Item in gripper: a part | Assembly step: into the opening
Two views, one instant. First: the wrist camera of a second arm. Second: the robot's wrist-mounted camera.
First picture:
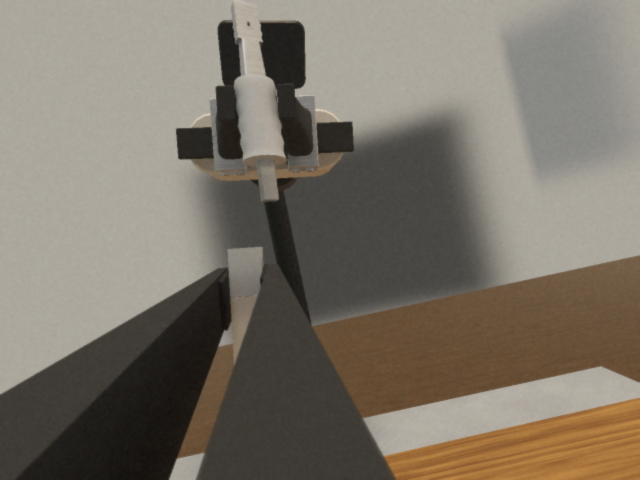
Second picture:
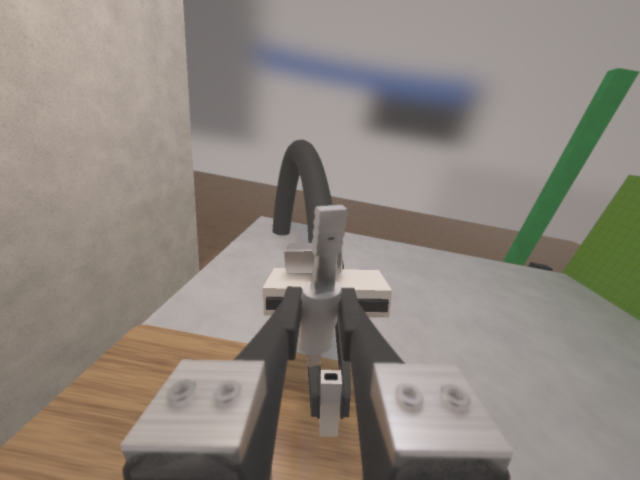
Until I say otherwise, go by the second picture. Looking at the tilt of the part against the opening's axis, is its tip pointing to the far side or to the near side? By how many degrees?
far side, 5°
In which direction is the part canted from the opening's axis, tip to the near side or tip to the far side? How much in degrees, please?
far side, 5°
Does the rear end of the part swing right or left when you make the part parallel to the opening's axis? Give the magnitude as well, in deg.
left, 4°
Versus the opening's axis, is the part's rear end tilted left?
no
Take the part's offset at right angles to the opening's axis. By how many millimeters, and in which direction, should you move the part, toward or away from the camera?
6.2 mm away from the camera
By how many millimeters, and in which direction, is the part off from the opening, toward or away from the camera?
6.2 mm toward the camera
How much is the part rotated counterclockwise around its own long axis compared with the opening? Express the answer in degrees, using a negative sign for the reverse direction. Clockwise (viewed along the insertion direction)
+23
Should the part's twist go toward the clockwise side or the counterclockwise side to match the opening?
clockwise
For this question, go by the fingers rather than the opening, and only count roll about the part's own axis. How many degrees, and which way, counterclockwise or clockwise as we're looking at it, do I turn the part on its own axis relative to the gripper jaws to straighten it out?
23 degrees clockwise
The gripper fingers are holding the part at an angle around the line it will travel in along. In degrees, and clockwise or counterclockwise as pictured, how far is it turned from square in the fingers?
23 degrees, counterclockwise
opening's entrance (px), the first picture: (245, 248)
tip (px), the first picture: (270, 200)
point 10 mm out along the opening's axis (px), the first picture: (243, 221)
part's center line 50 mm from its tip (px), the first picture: (254, 82)
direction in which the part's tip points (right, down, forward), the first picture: [0.15, 0.98, -0.13]
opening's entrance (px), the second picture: (331, 376)
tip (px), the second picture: (313, 363)
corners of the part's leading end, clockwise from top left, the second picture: (306, 362), (318, 358), (320, 364), (308, 368)
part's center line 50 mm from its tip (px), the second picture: (322, 288)
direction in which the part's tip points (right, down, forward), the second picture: [-0.09, 0.86, 0.50]
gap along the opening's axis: 18.1 mm
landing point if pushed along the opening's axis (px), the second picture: (313, 386)
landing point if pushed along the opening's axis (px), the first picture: (273, 246)
